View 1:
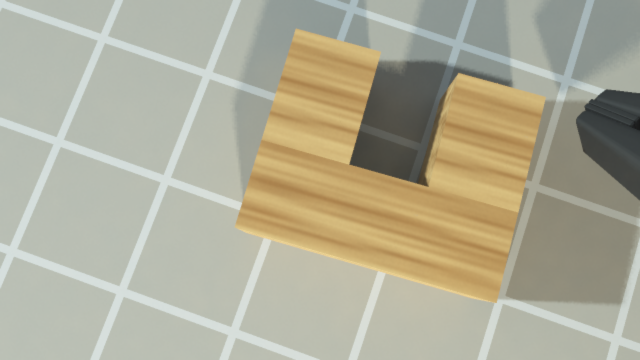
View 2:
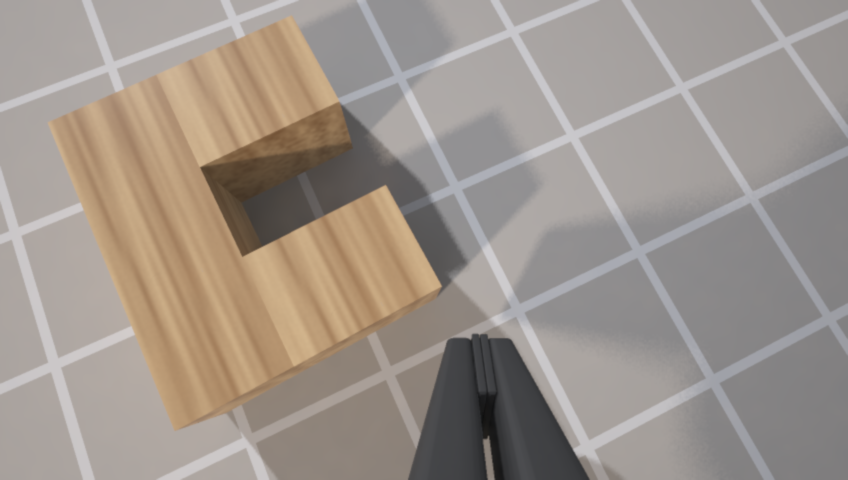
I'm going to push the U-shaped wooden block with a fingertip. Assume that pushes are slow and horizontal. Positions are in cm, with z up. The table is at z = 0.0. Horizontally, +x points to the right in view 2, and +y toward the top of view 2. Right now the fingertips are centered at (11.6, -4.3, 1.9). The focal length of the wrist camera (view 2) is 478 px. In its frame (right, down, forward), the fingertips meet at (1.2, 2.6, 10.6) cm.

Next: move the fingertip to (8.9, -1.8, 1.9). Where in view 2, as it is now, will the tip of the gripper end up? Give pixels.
(360, 246)

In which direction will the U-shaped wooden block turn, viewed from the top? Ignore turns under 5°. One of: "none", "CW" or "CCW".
CCW

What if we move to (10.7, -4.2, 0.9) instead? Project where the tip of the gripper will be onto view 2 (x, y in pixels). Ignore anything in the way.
(434, 351)

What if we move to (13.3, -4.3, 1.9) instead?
(553, 357)

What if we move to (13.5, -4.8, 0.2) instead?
(545, 376)
